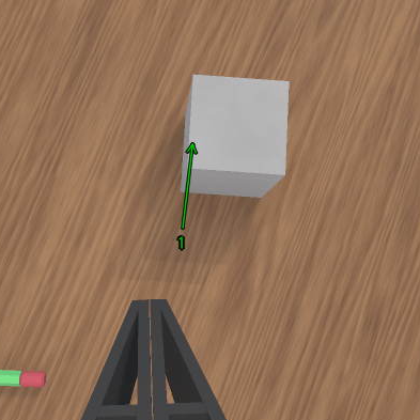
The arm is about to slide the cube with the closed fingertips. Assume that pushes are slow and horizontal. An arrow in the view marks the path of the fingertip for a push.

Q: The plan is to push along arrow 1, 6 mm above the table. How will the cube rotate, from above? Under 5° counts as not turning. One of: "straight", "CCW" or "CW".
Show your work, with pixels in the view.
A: The push goes from (182, 228) to (192, 144).
In the view, it goes mostly up.
The center of mass is at (230, 141). Projected to the push's height, it's at (224, 152).
The push's line passes left of the center of mass.
Pushing up, left of the center of mass, turns it clockwise.
Answer: CW
